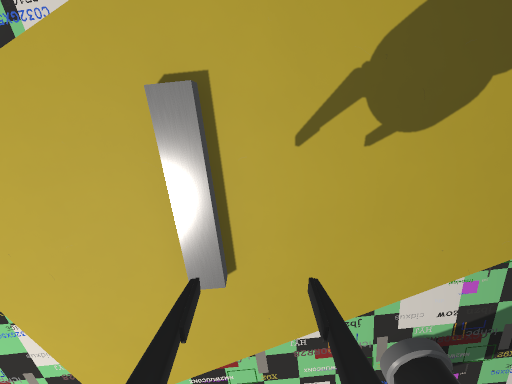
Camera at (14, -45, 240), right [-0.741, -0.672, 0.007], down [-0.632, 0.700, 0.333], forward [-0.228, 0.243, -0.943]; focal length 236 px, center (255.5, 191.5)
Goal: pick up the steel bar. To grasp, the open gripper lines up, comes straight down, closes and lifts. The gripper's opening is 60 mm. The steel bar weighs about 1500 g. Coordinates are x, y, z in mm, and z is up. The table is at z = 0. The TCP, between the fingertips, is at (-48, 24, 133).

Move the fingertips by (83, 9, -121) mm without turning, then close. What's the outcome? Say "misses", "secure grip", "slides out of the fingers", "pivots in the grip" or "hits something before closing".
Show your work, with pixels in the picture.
Open fingertips: (153, 156) and (215, 156)
Their height above the table: 12 mm
Way in: clear.
The fingers overlap it by 9 mm from their tips.
Width at the pads: 41 mm
Once gripped, the pads press on it about 5° from head-on.
Weight: about 1500 g
Center of mass: (193, 197), 44 mm horizontally from the middle of where it's gripped
That's more twist than the pads can resist.
Answer: pivots in the grip
